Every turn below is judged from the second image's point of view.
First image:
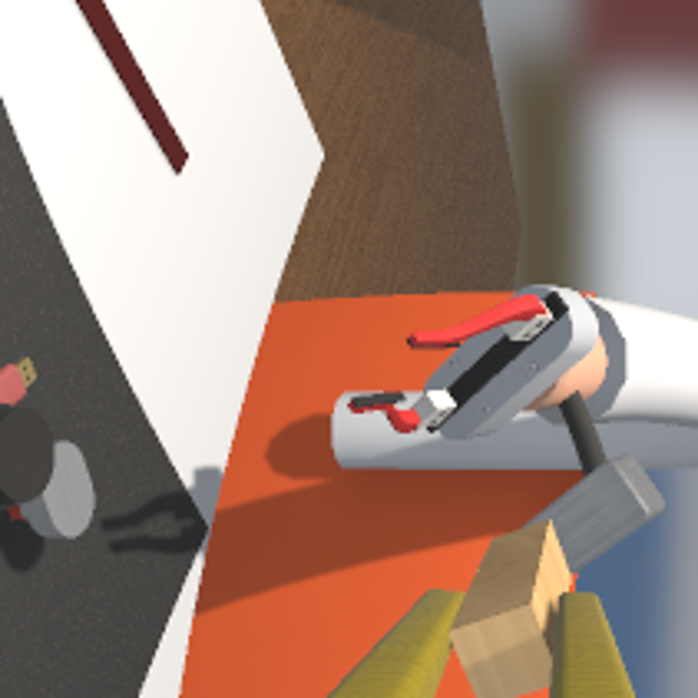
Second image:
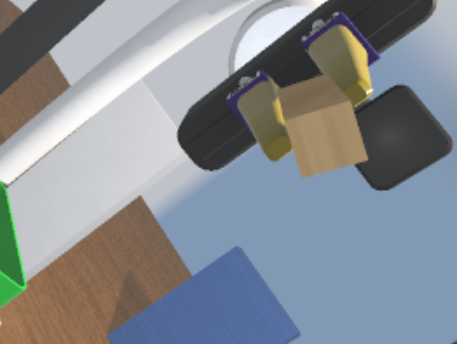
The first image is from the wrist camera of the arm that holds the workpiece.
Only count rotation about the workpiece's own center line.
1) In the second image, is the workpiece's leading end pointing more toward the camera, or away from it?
toward

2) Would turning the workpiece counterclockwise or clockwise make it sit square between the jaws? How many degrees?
counterclockwise, 21°
